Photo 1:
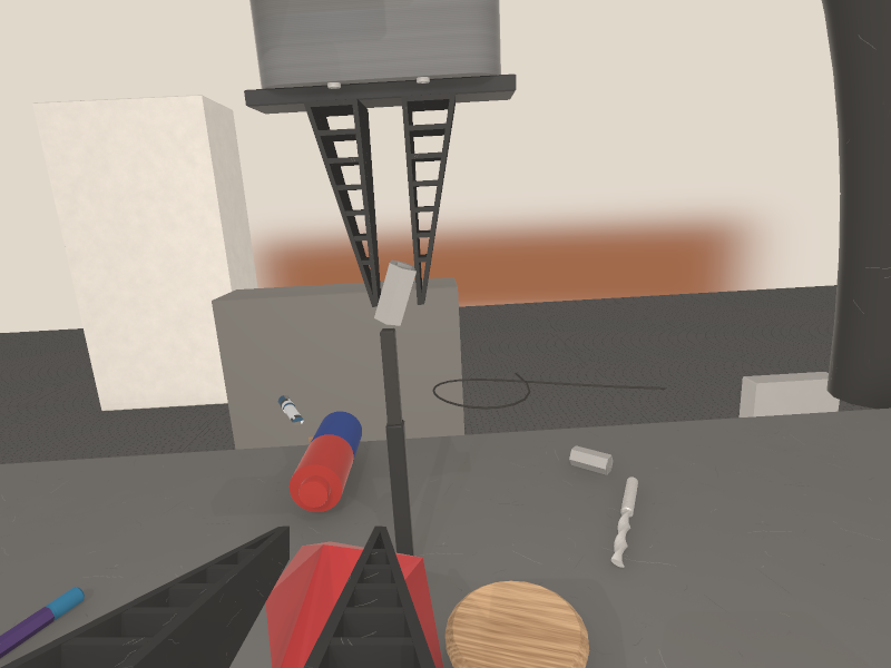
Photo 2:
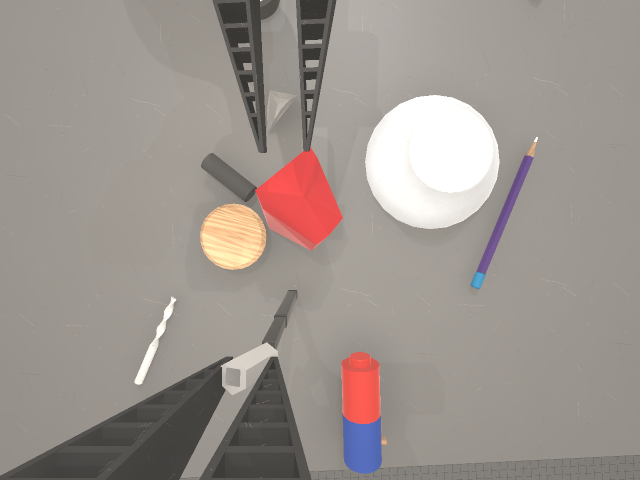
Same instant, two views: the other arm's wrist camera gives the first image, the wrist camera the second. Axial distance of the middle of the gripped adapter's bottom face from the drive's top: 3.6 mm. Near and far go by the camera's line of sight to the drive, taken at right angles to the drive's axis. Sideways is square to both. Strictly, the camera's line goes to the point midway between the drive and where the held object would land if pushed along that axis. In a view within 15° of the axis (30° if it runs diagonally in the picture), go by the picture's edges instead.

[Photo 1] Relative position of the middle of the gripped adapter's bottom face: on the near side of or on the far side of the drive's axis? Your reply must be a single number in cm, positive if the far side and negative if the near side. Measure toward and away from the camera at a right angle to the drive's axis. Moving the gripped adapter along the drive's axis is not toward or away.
0.29

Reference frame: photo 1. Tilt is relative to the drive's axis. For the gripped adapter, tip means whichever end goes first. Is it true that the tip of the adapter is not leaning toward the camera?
Yes

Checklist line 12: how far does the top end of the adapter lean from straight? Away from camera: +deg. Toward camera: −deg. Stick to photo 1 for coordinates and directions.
-7.6°

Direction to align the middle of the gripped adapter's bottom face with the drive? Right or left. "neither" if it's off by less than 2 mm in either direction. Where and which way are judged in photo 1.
neither

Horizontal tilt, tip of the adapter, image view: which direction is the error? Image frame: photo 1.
Left

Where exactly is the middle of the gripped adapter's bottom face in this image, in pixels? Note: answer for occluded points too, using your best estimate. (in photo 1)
(388, 320)

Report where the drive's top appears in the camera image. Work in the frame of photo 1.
(387, 329)

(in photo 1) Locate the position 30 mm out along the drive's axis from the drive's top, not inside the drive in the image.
(382, 262)

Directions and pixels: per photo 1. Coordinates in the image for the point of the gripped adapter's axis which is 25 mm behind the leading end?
(403, 267)

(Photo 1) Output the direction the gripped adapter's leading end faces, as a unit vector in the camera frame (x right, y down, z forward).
[-0.30, 0.90, 0.31]

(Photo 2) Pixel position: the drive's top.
(268, 347)

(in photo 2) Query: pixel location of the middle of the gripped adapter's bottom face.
(266, 357)

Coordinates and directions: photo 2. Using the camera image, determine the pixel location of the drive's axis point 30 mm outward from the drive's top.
(255, 377)

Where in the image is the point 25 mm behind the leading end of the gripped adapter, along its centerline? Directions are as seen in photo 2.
(234, 376)

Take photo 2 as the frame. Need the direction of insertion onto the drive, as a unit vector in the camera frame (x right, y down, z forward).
[0.00, -0.02, 1.00]

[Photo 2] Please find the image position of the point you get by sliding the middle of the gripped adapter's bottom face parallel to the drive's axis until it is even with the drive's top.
(268, 354)

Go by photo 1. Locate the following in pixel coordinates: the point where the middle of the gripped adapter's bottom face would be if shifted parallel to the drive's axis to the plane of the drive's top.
(388, 328)
